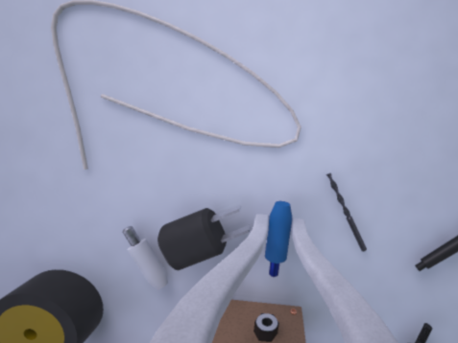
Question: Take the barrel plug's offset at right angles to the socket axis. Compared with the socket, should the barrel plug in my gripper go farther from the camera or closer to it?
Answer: It should go closer to the camera.

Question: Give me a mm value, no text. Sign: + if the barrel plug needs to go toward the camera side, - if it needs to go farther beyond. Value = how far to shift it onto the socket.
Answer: 8.4

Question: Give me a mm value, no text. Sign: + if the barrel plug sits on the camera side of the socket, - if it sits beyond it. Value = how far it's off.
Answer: -8.4
